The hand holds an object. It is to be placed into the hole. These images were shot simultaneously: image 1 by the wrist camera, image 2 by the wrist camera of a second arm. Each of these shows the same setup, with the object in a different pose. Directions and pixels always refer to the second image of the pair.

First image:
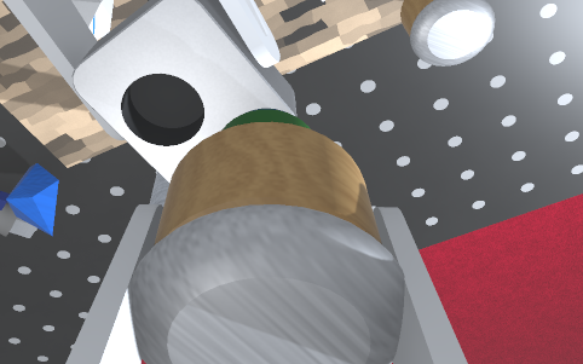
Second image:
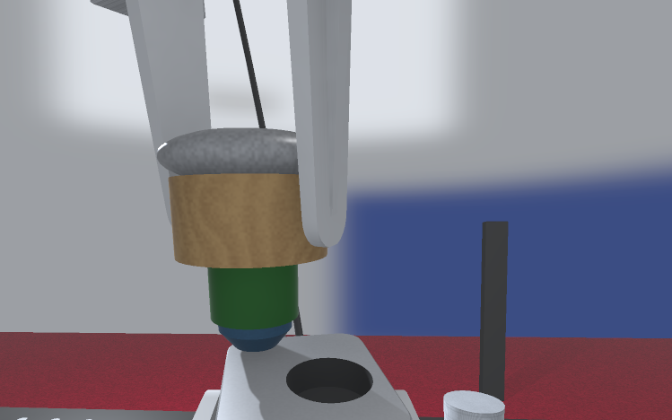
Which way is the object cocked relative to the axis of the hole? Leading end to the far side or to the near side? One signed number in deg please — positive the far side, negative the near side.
-2
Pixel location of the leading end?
(256, 343)

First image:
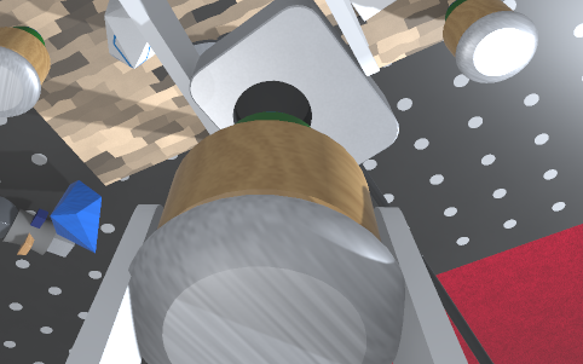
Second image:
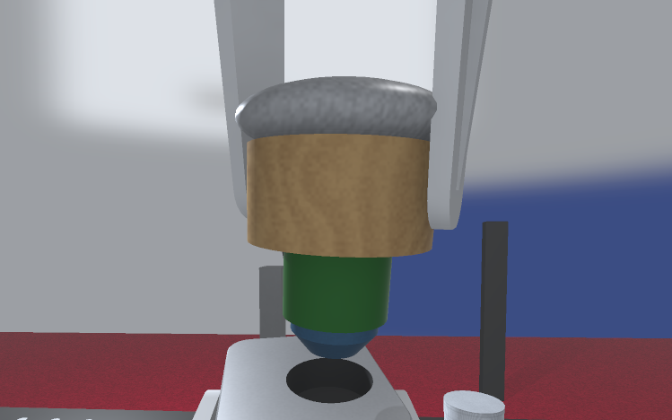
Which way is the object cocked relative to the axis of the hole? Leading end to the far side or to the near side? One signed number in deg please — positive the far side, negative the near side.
-1
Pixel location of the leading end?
(332, 347)

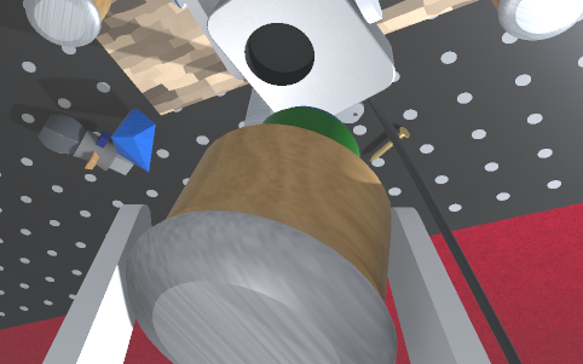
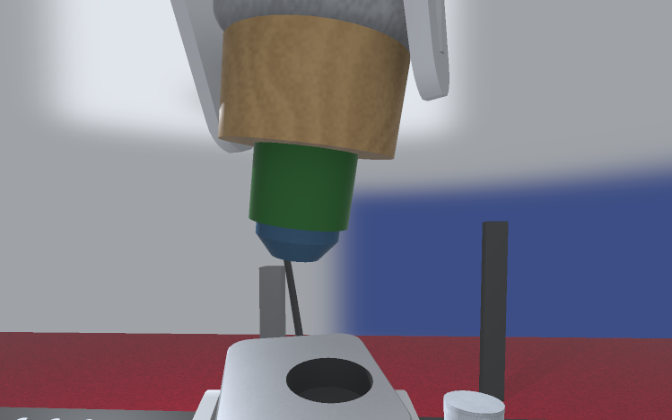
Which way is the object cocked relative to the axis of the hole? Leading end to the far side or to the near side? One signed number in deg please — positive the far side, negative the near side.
+1
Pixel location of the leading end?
(295, 255)

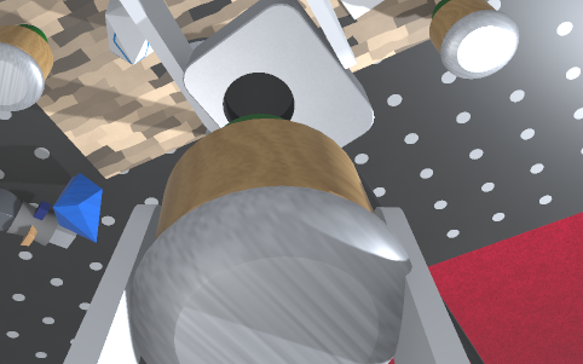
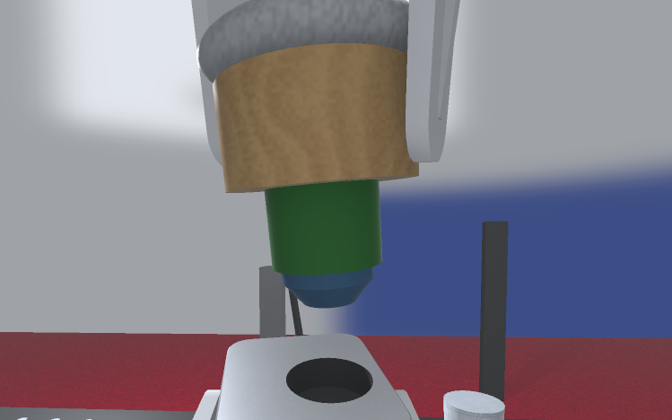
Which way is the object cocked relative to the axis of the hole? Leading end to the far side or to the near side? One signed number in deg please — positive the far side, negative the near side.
-2
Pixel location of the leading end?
(329, 300)

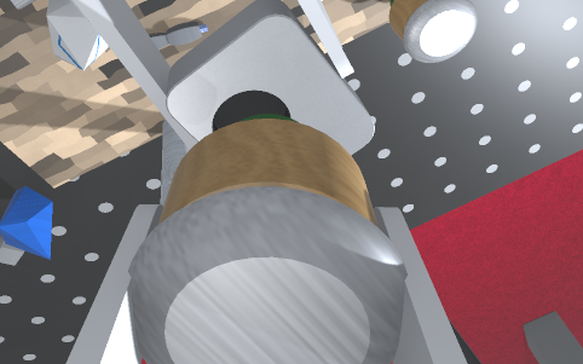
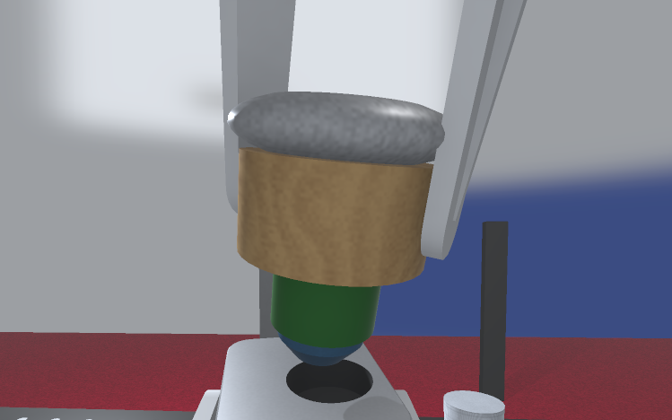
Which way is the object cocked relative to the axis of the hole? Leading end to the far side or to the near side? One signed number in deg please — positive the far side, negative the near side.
+6
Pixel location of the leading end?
(318, 351)
